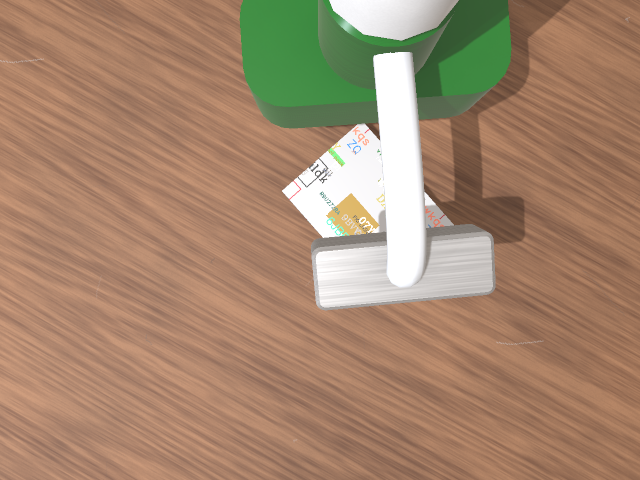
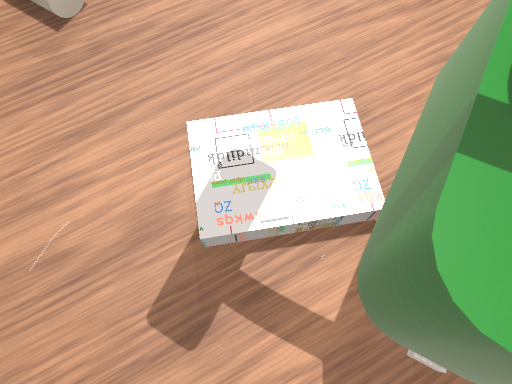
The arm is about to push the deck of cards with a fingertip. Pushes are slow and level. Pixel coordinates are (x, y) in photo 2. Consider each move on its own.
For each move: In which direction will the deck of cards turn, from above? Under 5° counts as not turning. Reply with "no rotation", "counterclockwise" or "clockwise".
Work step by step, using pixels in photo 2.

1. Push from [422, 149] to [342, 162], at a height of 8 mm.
Center of mass: [280, 170]
The line of the push goes through the center of mass.
That leaves almost no lever to turn it.
Answer: no rotation

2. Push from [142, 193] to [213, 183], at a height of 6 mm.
Center of mass: [280, 170]
The line of the push goes through the center of mass.
That leaves almost no lever to turn it.
Answer: no rotation

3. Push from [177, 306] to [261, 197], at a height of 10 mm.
Center of mass: [280, 170]
Looking along the push, its line passes 1 mm right of the center of mass.
The fingertip meets that side 46° from head-on, so it slides along it, and the force ends up left of the center of mass.
That turns it clockwise.
Answer: clockwise

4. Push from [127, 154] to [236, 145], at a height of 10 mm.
Center of mass: [280, 170]
Looking along the push, its line passes 16 mm left of the center of mass.
Pushing on the left turns it clockwise.
Answer: clockwise

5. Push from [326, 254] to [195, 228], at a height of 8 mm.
Center of mass: [280, 170]
Looking along the push, its line passes 38 mm left of the center of mass.
Pushing on the left turns it clockwise.
Answer: clockwise
